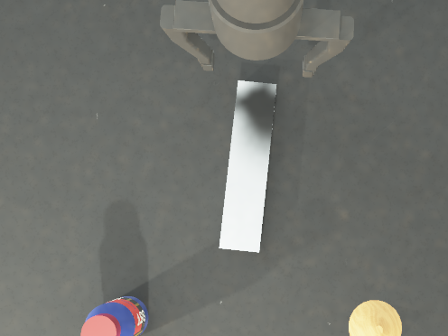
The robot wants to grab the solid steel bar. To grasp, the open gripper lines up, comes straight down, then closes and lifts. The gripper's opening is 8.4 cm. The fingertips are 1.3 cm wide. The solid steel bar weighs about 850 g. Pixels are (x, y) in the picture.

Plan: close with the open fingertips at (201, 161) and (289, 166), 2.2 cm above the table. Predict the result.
The fingers miss it, and close on air.
